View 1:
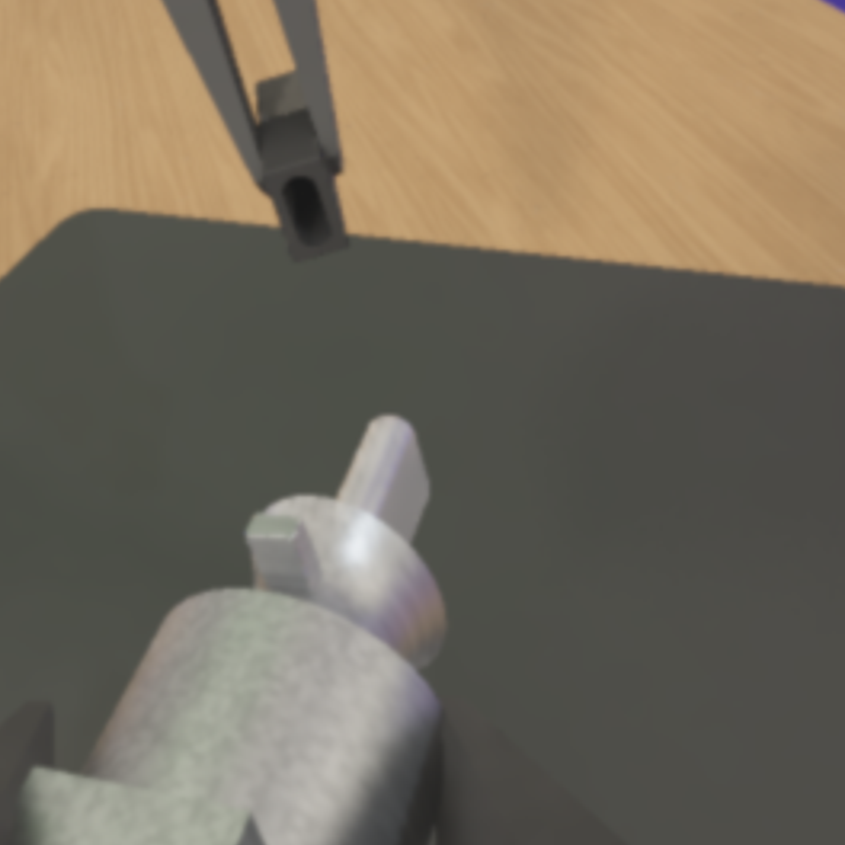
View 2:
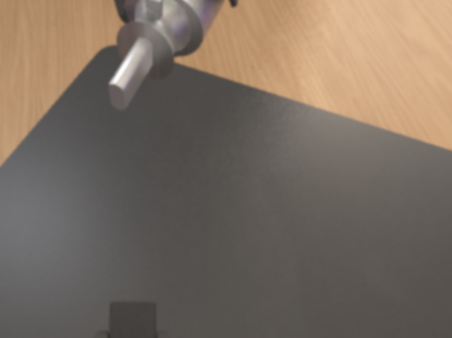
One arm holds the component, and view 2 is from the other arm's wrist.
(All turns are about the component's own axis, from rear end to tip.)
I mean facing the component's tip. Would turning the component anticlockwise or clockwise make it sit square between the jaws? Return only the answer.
anticlockwise
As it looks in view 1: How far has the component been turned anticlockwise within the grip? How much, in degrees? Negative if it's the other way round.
18
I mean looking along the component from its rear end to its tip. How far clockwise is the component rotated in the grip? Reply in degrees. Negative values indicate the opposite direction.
-18
